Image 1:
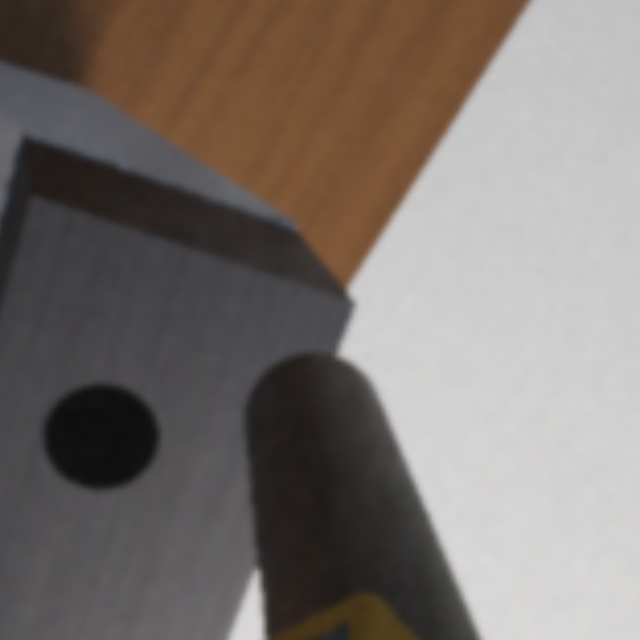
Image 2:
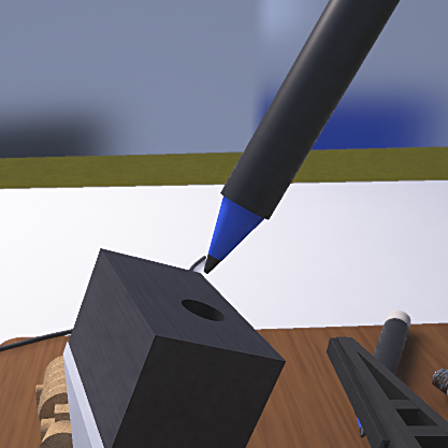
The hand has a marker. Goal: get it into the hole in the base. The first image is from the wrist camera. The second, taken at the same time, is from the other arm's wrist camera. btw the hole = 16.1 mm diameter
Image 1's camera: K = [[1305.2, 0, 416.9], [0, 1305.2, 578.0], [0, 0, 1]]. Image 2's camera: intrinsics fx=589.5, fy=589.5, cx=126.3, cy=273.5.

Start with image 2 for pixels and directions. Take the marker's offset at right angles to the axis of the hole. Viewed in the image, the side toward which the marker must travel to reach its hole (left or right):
Right
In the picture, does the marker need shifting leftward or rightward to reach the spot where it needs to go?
It needs shifting rightward.
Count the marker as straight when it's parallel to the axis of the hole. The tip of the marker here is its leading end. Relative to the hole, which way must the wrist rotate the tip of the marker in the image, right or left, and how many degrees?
Right, 8 degrees
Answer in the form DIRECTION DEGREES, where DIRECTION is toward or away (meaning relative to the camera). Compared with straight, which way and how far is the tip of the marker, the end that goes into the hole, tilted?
toward 3
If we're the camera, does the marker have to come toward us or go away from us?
away from us
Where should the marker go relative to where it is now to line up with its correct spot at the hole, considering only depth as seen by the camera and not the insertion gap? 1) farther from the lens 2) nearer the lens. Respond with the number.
1
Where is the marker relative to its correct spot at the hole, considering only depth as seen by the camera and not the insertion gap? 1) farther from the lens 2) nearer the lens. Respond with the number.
2
